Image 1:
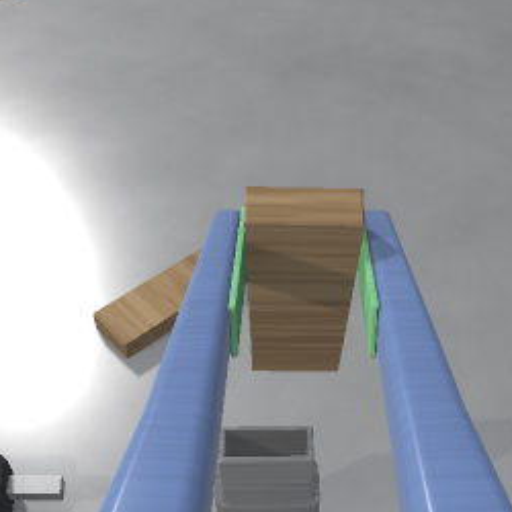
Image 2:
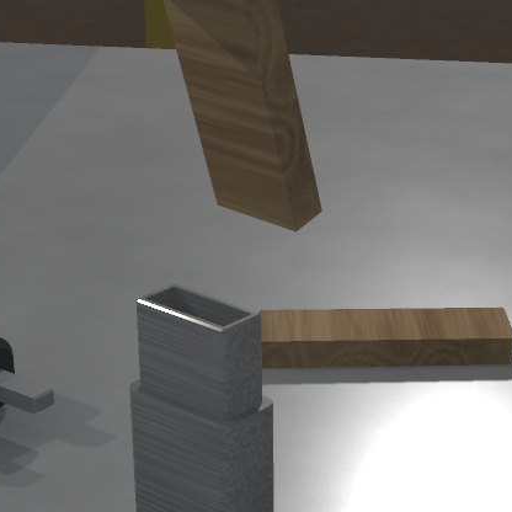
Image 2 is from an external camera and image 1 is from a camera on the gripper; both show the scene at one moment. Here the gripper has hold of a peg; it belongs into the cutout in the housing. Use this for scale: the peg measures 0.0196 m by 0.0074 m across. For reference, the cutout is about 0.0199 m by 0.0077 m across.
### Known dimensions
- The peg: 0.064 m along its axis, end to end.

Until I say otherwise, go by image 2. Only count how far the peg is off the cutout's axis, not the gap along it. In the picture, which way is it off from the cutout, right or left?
right

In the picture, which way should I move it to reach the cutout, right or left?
left

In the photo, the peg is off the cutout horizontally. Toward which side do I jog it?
The left side

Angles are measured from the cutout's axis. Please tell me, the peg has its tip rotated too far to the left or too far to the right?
Too far to the right.

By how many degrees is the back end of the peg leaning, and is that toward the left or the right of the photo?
11°, toward the left.

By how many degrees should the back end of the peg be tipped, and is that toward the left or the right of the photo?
11°, toward the right.

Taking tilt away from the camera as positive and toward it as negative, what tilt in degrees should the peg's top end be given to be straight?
+13°

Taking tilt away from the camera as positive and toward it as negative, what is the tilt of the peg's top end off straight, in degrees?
-13°

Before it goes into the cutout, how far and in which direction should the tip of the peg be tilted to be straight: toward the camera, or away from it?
13° toward the camera

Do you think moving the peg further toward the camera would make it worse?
No

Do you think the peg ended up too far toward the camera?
No

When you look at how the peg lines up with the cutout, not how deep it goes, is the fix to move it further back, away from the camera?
No
